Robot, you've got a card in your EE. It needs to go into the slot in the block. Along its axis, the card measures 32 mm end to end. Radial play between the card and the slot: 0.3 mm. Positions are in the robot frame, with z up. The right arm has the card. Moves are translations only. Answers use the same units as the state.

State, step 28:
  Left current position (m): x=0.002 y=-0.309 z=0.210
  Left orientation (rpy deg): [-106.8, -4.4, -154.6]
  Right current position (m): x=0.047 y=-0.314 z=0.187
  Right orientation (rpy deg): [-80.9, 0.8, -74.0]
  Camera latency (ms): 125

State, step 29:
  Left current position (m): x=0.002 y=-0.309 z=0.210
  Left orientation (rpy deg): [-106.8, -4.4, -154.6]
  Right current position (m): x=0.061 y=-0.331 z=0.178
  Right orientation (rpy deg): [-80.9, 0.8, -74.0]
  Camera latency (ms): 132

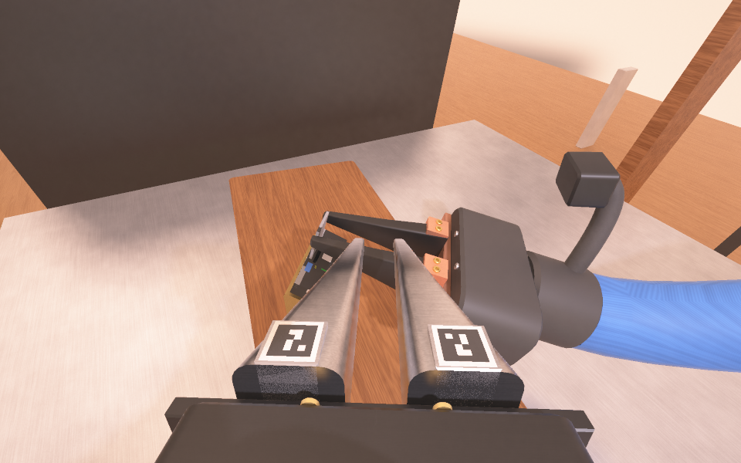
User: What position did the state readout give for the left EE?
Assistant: x=0.002 y=-0.309 z=0.210

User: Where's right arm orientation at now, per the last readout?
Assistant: [-80.9, 0.8, -74.0]
